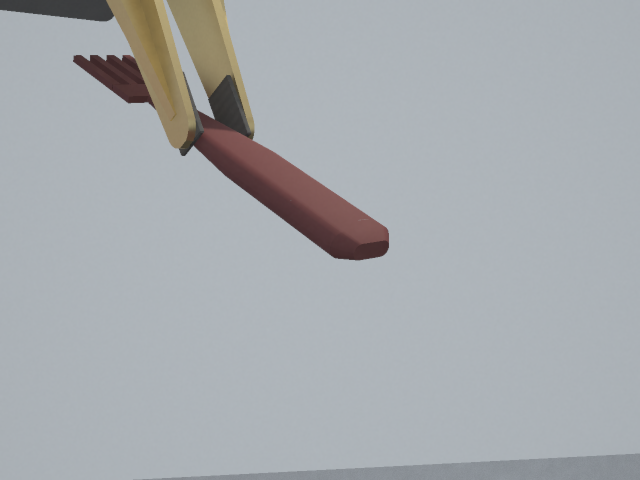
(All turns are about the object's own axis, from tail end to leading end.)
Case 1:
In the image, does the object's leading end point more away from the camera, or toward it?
toward
